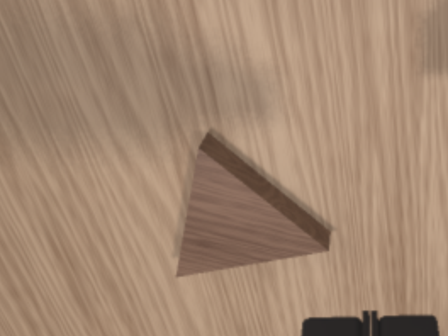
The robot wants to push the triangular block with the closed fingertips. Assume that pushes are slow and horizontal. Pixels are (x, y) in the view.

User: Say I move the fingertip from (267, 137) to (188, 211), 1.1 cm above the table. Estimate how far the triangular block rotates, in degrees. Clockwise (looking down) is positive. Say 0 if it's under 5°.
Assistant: -58
